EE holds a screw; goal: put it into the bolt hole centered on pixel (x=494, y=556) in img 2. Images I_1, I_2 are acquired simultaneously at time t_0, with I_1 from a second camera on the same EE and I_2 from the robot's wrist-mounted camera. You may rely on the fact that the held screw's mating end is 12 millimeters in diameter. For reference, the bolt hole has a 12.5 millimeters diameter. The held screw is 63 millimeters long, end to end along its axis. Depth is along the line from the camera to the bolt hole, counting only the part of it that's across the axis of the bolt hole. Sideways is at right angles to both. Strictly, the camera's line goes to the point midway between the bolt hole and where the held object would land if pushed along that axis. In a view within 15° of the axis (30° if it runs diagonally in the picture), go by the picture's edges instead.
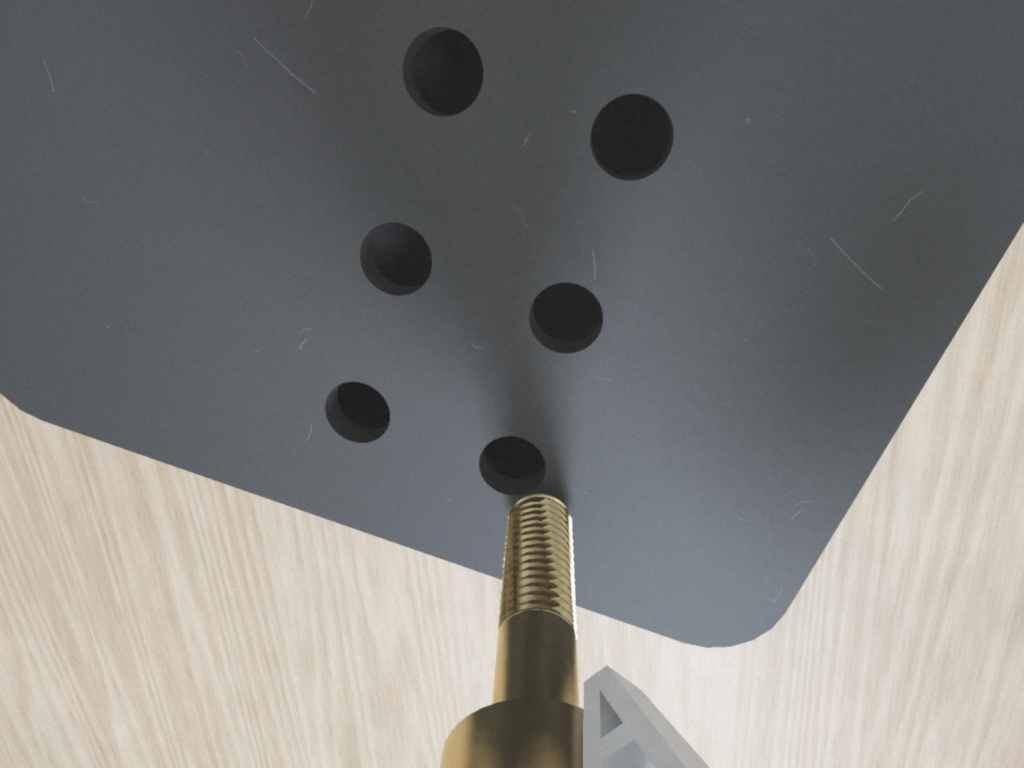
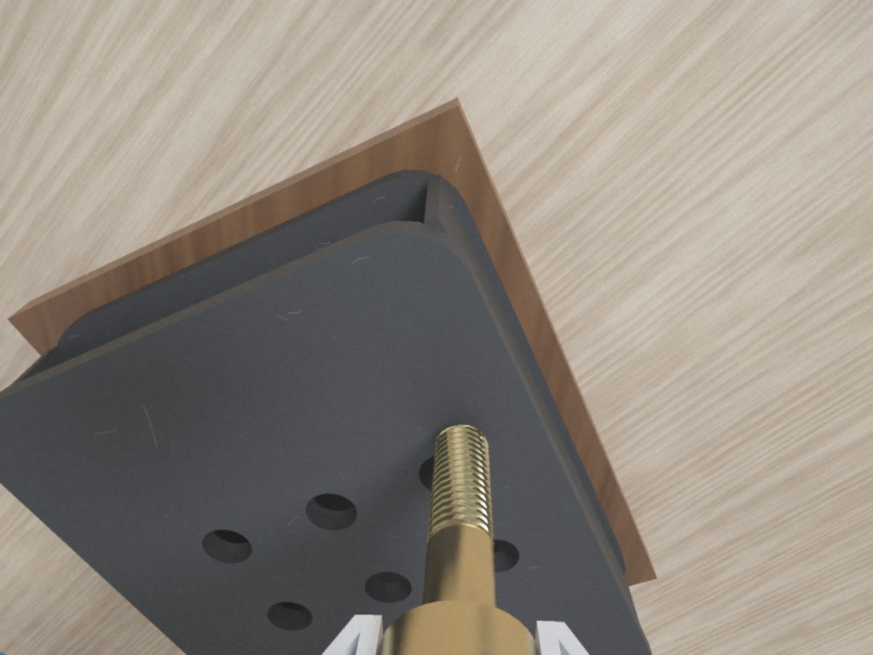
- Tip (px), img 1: [539, 518]
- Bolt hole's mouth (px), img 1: [357, 412]
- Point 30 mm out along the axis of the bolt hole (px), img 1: [290, 497]
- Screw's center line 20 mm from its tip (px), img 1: [537, 590]
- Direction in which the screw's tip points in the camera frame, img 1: [0.04, -0.42, 0.91]
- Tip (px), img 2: [461, 445]
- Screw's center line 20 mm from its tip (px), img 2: [460, 507]
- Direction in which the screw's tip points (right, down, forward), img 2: [0.04, -0.42, 0.91]
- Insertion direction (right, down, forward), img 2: [0.02, -0.50, 0.87]
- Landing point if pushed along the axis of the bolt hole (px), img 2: [461, 439]
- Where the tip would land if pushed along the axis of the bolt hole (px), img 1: [540, 512]

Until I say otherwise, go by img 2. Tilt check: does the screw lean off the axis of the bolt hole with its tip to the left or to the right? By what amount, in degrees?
1° right

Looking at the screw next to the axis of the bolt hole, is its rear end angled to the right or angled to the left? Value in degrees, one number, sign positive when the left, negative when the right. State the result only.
+1

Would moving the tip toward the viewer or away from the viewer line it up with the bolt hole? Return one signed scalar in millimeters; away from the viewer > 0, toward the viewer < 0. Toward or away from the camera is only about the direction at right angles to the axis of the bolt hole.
+39

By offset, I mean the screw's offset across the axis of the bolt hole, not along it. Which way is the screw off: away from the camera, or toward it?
toward

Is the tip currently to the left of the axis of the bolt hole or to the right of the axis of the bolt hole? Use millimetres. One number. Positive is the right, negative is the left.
-6

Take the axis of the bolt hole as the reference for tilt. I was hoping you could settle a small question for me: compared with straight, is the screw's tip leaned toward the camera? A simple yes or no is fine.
No

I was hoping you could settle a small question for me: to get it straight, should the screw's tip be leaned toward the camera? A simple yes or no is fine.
Yes
